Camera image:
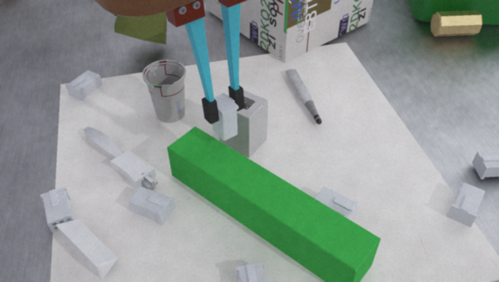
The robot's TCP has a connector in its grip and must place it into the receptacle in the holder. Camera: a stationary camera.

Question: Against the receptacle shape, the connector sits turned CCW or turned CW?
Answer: CW
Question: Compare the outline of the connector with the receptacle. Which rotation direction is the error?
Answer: Clockwise
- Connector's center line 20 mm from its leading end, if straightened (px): (223, 108)
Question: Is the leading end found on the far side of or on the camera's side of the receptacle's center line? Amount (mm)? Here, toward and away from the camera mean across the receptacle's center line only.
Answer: Camera's side, 29.4 mm
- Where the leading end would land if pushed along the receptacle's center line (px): (224, 131)
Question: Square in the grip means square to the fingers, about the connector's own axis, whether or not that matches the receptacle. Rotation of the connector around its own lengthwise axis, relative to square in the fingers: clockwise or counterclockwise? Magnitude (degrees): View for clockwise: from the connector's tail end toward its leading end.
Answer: 0.0 deg
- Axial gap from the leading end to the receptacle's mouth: 0.1 mm
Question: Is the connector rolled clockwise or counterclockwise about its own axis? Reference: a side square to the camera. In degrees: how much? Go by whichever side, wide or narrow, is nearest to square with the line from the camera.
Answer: Counterclockwise, 31.4 deg
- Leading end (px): (224, 131)
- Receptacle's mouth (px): (242, 101)
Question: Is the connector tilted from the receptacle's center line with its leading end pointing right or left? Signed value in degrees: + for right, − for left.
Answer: 0.0
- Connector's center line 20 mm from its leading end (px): (223, 108)
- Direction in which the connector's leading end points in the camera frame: [0.00, 0.71, 0.70]
